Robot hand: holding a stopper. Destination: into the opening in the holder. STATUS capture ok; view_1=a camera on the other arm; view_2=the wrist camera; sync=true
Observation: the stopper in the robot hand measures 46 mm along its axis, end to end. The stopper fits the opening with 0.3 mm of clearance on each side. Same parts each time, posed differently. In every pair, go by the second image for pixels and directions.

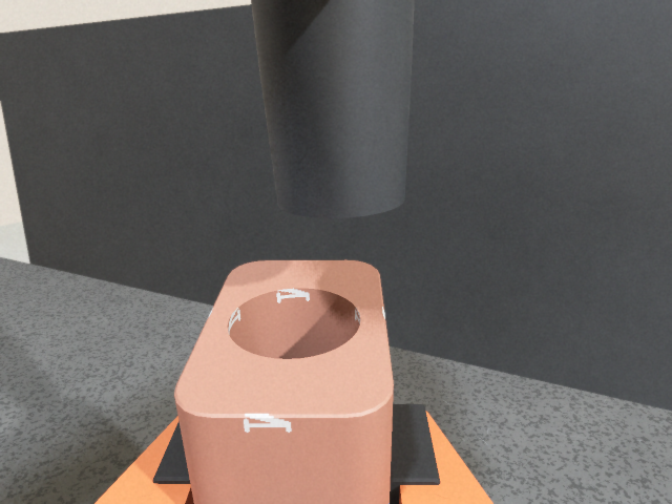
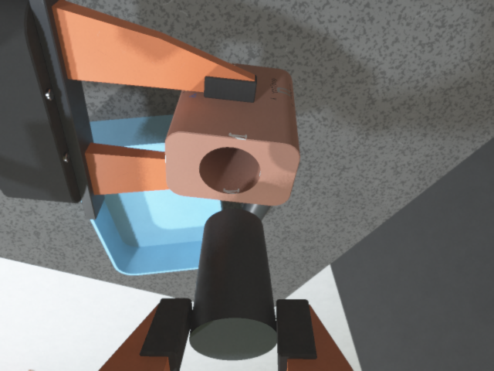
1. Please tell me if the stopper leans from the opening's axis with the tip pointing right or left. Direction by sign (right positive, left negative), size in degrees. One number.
-4
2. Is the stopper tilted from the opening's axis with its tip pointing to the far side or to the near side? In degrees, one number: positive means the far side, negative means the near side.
2

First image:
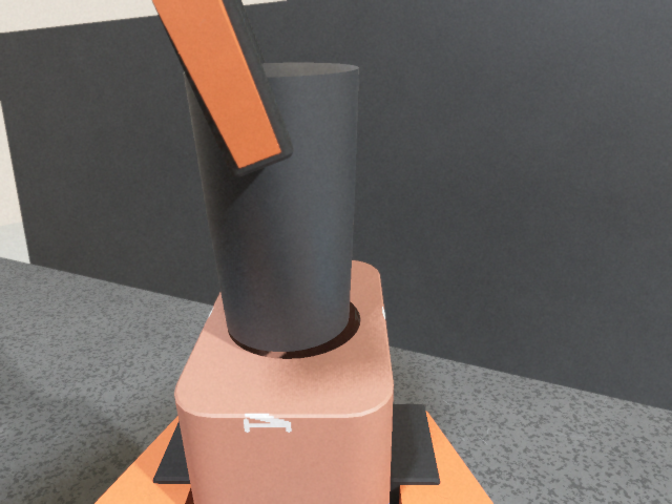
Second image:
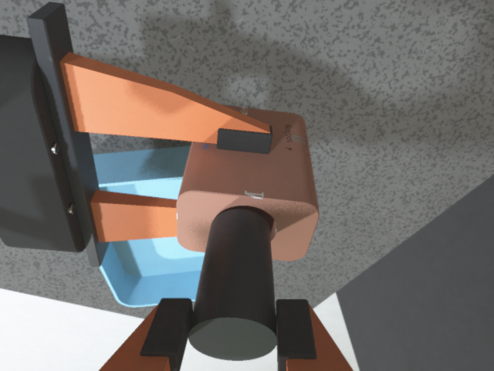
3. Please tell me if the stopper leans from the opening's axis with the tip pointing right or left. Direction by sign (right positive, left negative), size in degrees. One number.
0
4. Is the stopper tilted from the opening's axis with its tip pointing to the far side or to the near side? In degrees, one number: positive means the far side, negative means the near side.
0

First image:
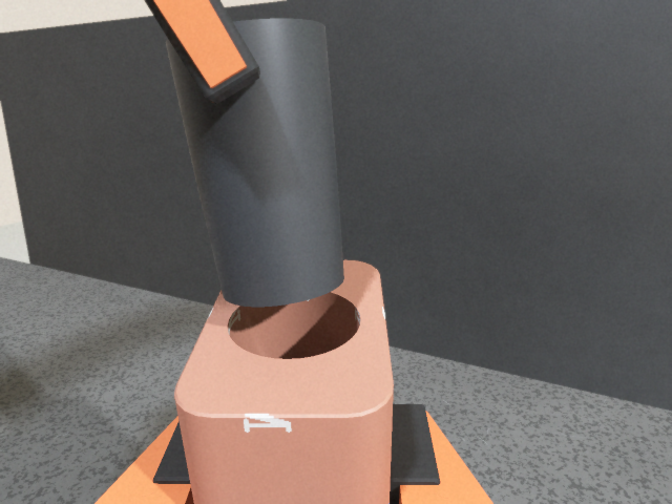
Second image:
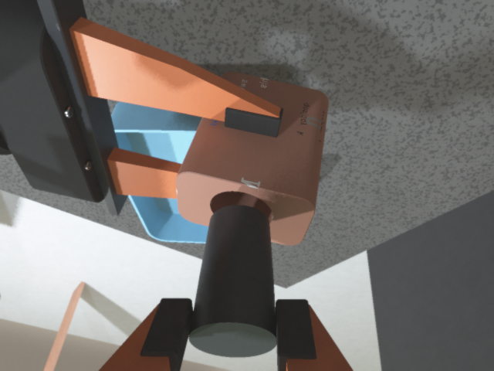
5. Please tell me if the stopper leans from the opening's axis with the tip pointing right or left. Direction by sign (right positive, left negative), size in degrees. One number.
-9
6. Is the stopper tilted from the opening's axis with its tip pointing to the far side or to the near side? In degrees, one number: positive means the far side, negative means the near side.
7

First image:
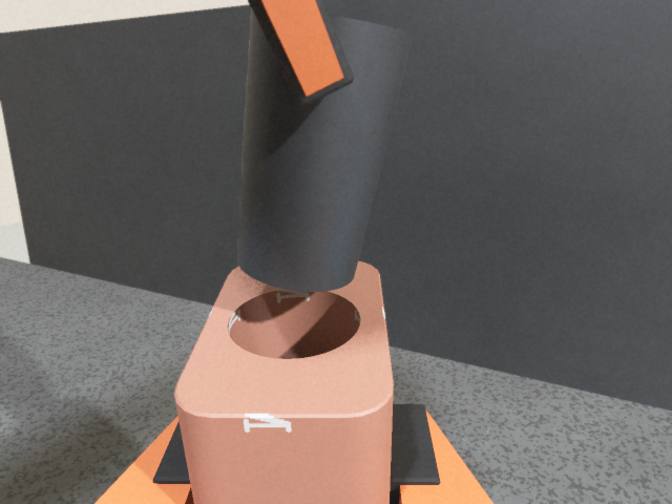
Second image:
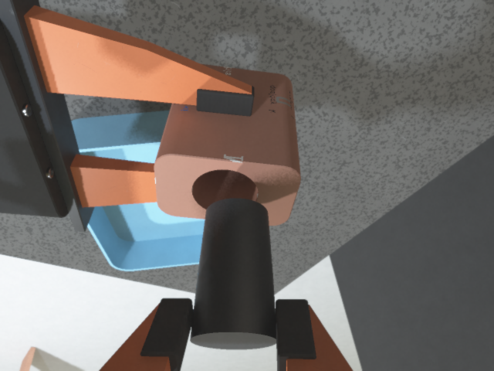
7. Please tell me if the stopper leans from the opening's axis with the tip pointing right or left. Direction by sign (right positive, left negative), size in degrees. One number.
-2
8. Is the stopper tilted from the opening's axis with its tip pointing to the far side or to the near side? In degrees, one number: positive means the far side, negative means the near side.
-10

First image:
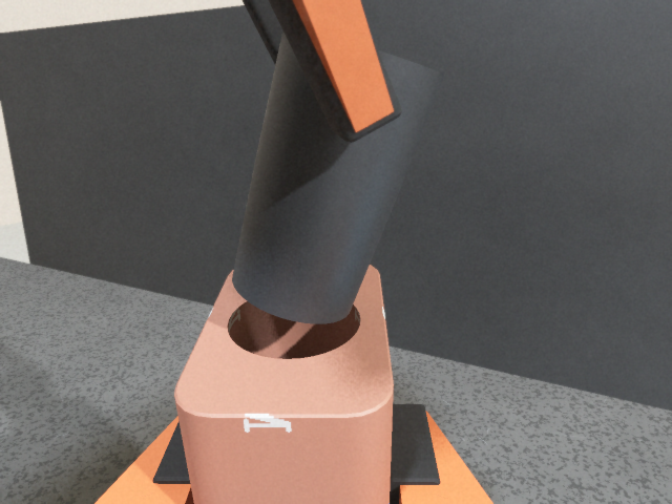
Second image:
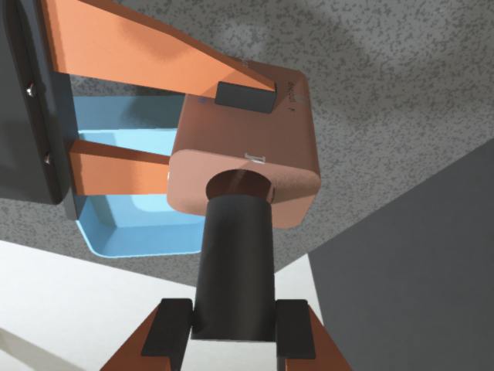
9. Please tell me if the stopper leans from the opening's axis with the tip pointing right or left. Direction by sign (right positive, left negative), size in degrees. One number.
-1
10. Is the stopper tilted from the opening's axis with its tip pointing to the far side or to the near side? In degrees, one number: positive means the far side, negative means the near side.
-18

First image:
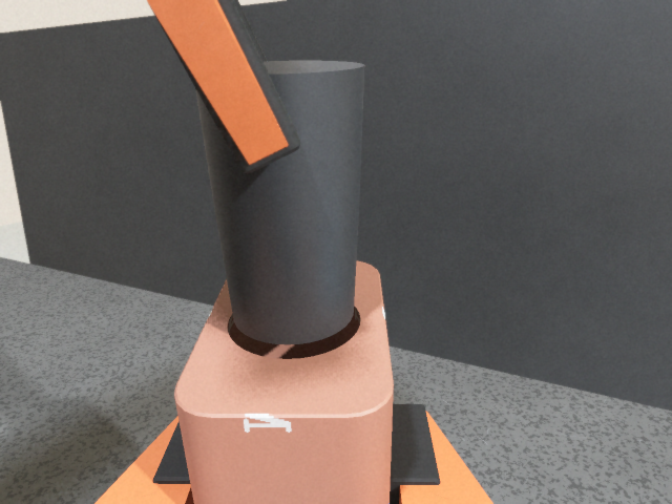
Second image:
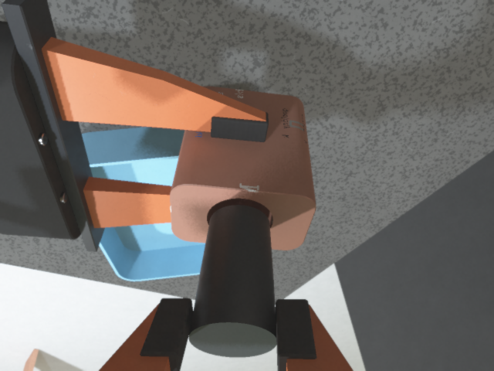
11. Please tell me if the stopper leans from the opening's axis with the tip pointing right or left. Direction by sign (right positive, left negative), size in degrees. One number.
0
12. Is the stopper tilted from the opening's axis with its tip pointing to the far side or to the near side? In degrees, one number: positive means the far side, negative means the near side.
0
